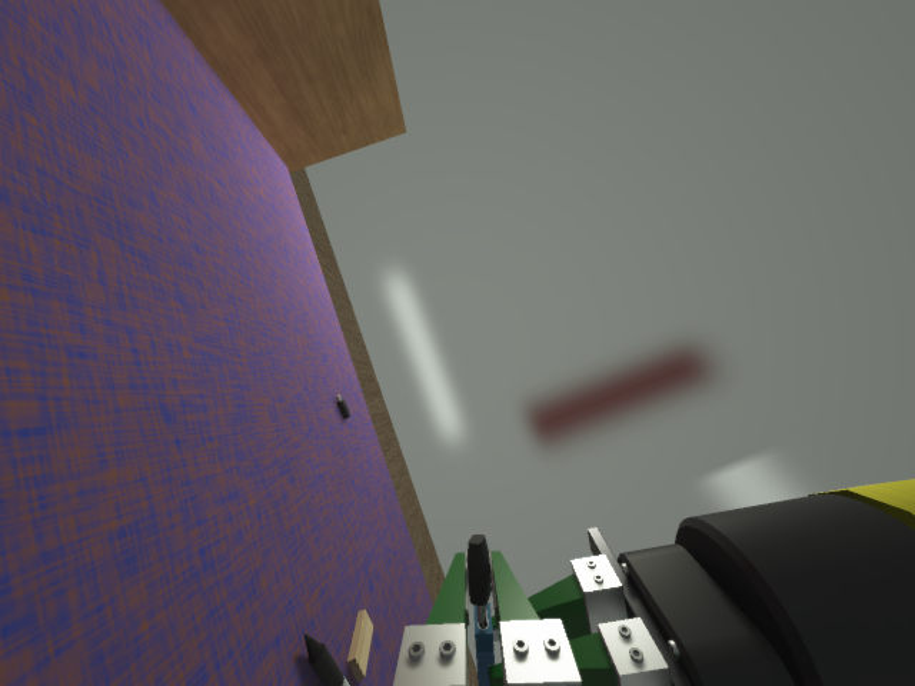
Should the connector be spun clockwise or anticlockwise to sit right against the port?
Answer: anticlockwise

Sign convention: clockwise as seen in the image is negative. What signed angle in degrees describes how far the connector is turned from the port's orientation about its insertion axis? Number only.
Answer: -15

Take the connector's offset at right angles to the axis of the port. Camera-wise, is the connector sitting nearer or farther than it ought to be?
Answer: nearer

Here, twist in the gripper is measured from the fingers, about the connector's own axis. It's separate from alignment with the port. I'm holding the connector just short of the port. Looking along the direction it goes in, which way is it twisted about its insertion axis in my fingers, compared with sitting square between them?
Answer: Clockwise

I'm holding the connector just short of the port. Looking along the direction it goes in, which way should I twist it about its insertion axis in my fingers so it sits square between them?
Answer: Counterclockwise

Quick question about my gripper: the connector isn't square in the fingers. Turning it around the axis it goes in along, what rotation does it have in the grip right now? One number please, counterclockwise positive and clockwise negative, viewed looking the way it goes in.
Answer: -15°

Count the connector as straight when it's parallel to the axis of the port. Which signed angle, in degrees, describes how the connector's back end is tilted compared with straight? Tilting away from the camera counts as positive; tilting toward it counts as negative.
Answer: +18°

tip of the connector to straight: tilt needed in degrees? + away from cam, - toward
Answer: +18°
